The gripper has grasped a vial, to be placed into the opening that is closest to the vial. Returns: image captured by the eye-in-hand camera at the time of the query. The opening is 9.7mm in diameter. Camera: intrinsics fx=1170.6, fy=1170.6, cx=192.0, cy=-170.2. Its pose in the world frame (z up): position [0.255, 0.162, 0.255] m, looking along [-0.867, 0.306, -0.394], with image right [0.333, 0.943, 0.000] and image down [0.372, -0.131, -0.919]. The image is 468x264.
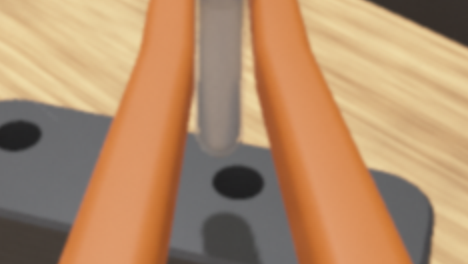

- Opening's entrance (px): [238, 182]
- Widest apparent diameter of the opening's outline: 52 px
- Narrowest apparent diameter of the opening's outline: 35 px
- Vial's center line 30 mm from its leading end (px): [220, 4]
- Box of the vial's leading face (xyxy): [208, 143, 230, 158]
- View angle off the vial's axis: 51 degrees
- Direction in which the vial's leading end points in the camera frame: [0.00, 0.92, 0.39]
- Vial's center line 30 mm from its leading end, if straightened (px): [220, 4]
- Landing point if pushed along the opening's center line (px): [218, 198]
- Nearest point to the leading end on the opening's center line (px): [239, 134]
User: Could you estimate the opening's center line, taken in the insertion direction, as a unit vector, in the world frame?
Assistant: [0.00, 0.00, -1.00]
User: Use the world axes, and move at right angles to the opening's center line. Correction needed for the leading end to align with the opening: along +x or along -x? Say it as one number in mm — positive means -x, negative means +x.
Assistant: 3.0
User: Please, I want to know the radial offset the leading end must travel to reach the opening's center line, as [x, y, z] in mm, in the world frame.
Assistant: [-3.0, 4.9, 0.0]
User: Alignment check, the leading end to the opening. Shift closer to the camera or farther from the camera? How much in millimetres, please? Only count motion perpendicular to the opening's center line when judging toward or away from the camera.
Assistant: Farther, 4.6 mm
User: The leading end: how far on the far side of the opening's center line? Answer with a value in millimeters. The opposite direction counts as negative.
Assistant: -4.6
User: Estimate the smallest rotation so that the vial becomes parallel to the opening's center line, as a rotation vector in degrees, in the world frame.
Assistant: [0, 0, 0]
